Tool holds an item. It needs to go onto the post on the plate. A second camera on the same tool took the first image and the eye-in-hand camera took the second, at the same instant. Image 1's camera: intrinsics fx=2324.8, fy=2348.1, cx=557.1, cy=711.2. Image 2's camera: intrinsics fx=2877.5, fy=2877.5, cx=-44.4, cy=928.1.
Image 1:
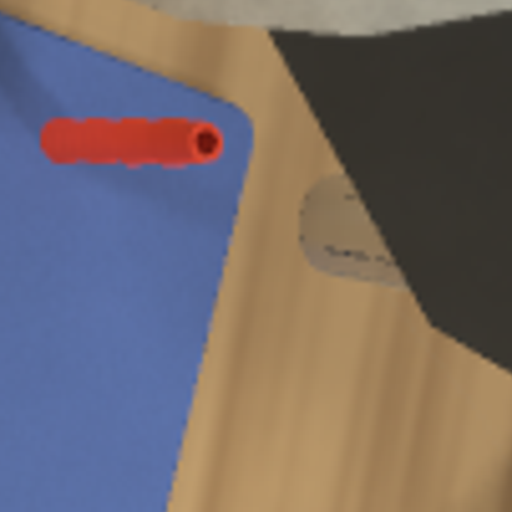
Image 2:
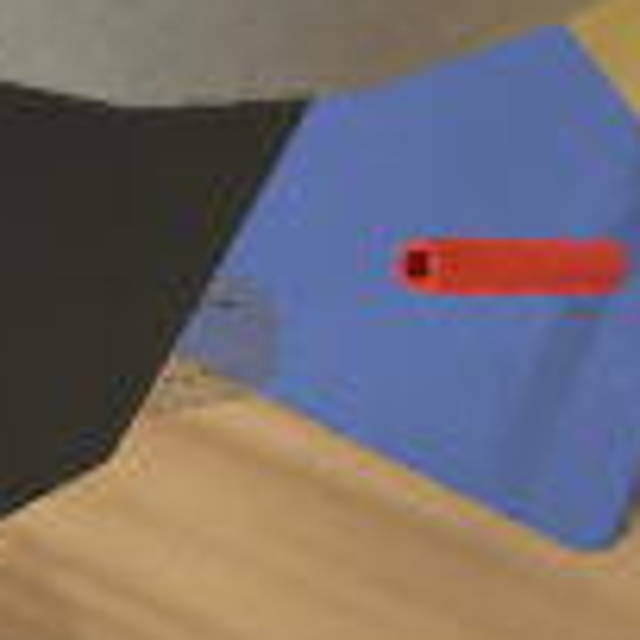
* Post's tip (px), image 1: (206, 142)
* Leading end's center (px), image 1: (336, 224)
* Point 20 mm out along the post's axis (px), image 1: (336, 143)
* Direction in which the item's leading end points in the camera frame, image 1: [-0.69, -0.25, 0.68]
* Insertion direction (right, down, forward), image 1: [-0.63, -0.19, 0.75]
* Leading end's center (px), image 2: (233, 336)
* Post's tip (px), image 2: (417, 265)
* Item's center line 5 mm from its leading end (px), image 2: (186, 343)
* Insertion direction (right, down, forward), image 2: [0.64, -0.17, 0.75]
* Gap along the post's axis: 12 mm
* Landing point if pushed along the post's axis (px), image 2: (331, 334)
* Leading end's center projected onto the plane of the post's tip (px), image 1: (258, 220)
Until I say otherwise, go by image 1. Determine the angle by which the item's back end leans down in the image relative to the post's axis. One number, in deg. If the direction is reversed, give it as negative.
4
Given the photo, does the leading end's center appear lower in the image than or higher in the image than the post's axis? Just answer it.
Lower
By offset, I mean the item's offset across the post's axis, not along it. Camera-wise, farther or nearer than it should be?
Farther
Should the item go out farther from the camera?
No
